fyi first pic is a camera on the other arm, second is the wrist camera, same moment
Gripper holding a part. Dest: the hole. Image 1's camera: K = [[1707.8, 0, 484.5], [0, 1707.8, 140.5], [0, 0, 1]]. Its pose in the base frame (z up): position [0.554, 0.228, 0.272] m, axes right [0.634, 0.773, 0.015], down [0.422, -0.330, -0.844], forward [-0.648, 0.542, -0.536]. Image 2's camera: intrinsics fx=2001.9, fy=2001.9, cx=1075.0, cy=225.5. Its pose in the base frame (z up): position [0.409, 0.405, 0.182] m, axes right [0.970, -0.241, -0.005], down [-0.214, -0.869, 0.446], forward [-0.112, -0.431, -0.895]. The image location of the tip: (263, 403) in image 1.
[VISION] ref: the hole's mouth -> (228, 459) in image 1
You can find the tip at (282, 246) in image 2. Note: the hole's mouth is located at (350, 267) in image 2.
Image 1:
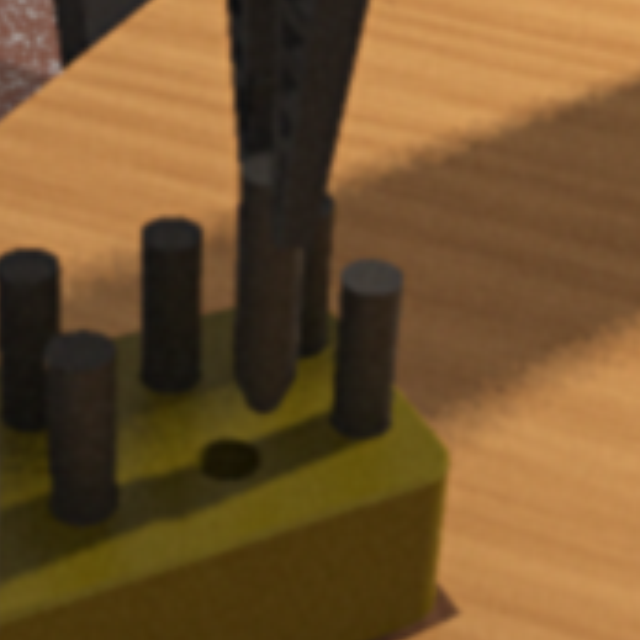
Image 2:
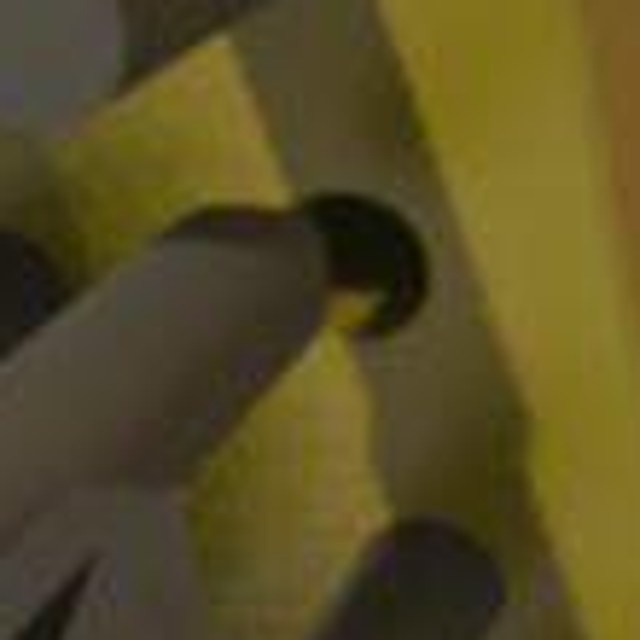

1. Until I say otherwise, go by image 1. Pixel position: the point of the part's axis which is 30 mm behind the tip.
(269, 273)

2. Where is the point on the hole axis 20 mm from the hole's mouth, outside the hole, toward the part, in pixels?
(231, 376)

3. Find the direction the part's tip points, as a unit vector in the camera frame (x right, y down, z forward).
[-0.10, 0.87, 0.49]

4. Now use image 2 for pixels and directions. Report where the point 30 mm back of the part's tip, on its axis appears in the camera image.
(83, 436)

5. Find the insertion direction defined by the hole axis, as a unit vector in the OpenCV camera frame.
[0.01, -0.36, 0.93]

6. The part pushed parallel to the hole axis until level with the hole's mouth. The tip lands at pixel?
(343, 189)

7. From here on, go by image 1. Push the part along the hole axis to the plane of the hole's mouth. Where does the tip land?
(261, 453)

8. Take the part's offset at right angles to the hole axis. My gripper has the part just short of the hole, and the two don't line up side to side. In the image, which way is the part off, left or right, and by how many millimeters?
Right, 6.2 mm

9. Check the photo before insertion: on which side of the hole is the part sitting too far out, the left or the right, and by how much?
The right, 6.2 mm

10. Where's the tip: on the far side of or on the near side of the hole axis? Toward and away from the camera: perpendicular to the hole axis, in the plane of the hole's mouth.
far side

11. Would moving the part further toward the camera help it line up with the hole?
Yes

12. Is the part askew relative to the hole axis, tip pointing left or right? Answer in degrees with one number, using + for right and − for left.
0
